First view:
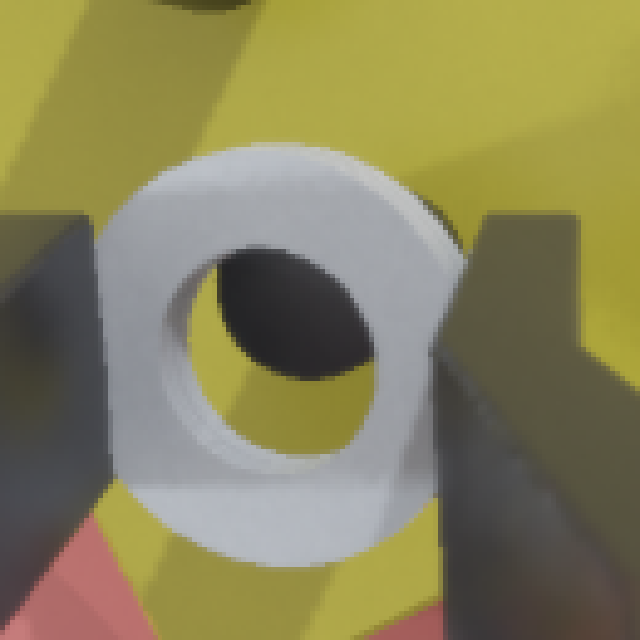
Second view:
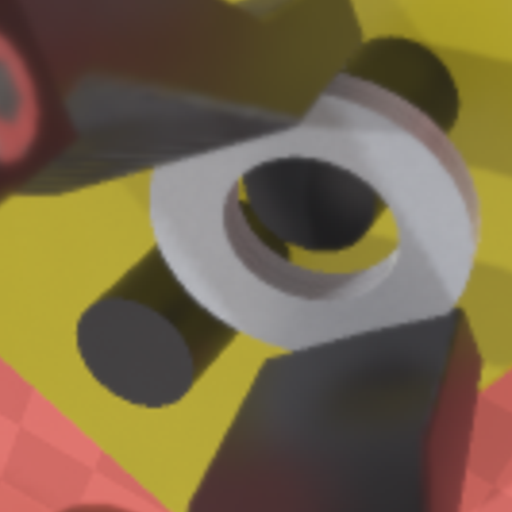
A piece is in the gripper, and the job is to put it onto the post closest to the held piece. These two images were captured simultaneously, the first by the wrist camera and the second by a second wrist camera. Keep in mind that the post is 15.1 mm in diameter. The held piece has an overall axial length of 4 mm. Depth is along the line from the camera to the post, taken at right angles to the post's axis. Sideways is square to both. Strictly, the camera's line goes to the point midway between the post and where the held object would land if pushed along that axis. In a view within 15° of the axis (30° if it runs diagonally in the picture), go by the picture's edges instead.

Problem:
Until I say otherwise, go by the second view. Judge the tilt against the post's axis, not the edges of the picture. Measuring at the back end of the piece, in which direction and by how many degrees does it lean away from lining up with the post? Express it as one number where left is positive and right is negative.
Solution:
-11.0°
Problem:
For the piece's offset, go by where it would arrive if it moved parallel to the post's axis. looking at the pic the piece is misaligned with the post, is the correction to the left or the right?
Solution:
to the left
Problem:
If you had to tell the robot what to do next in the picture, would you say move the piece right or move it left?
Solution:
I'd say move it left.
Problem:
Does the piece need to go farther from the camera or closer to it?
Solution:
Farther from the camera, by 3.9 mm.
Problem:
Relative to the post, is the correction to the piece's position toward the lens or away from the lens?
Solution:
Away from the lens
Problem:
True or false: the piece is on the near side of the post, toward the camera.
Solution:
True
